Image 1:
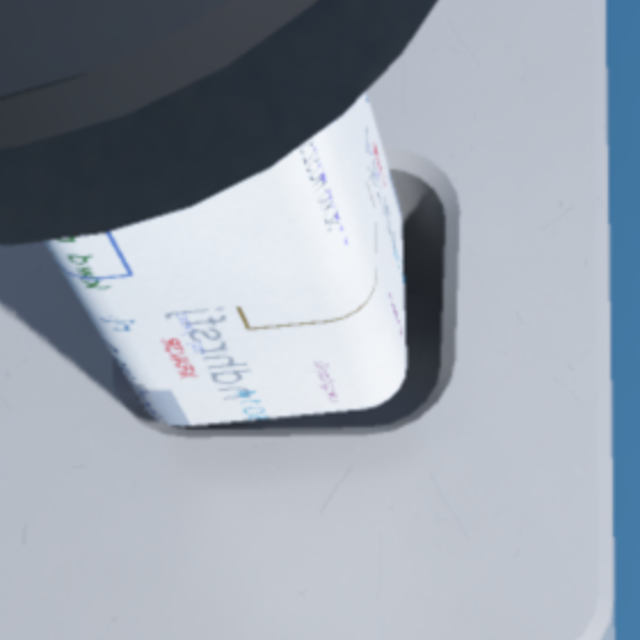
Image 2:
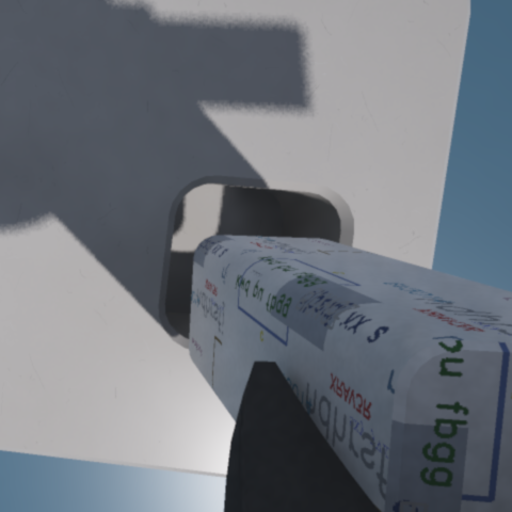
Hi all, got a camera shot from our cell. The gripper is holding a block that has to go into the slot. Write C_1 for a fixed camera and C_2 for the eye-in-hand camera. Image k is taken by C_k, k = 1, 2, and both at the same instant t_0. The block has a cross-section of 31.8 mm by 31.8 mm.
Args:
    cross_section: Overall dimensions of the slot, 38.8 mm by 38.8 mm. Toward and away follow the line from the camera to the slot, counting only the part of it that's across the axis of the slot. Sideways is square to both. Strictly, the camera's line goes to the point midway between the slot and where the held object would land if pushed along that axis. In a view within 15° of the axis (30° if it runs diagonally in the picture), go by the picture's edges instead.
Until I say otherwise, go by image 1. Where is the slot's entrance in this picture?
(290, 286)
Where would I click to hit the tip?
(275, 303)
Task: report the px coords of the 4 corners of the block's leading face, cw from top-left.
(155, 210), (395, 187), (401, 401), (147, 426)
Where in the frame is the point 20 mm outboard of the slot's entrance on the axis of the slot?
(265, 200)
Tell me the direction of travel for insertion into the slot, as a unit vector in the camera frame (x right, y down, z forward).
[-0.01, 0.50, 0.87]
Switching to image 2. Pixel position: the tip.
(263, 305)
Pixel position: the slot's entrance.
(254, 269)
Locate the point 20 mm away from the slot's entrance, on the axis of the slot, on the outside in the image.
(291, 284)
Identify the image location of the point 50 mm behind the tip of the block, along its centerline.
(375, 382)
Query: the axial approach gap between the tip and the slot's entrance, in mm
8 mm
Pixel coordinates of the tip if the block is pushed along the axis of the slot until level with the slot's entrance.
(250, 298)
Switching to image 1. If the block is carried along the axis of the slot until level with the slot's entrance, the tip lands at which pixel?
(284, 335)
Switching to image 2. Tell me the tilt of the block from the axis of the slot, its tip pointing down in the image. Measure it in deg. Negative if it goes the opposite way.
-2.1
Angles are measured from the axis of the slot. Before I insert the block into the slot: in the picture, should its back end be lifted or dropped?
Lifted
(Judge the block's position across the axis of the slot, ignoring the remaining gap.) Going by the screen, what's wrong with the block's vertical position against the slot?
It's low
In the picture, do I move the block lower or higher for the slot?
Move it higher in the picture.
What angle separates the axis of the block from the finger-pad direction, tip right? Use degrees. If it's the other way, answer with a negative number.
6.1
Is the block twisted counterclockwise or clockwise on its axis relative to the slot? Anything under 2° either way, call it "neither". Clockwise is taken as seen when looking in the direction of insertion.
counterclockwise
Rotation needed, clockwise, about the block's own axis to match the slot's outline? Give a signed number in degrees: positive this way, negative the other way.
3.8
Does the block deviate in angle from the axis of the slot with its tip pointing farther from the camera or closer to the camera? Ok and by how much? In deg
farther, 2.5°
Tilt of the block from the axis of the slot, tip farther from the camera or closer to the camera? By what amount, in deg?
farther, 2.5°
